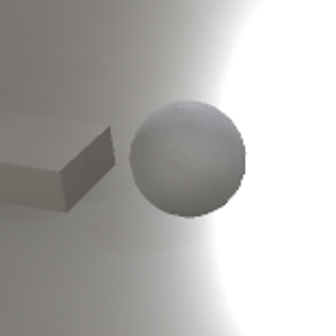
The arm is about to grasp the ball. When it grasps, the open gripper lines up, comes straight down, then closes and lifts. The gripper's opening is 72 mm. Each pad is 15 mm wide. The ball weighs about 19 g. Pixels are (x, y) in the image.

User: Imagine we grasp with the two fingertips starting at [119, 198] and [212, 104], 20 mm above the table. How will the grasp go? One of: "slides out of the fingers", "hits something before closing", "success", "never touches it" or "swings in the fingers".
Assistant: success
